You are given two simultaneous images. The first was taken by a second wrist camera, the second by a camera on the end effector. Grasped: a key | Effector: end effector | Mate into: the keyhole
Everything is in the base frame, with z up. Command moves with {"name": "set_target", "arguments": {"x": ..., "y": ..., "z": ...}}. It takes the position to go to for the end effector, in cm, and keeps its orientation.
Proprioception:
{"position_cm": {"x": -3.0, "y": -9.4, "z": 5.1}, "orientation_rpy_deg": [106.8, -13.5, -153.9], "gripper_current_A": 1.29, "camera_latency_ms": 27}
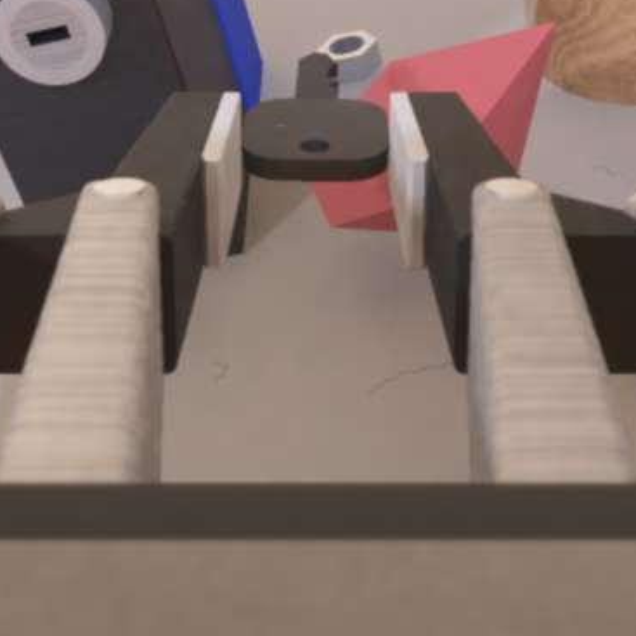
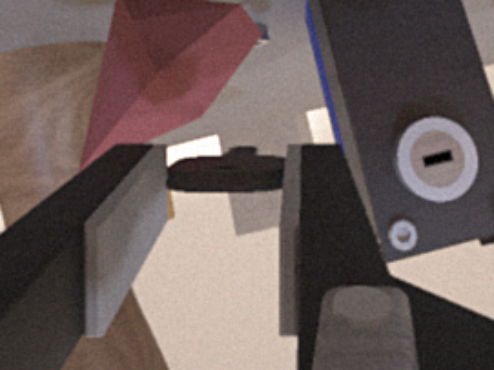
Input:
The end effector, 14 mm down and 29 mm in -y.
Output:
{"name": "set_target", "arguments": {"x": -3.0, "y": -12.3, "z": 3.7}}
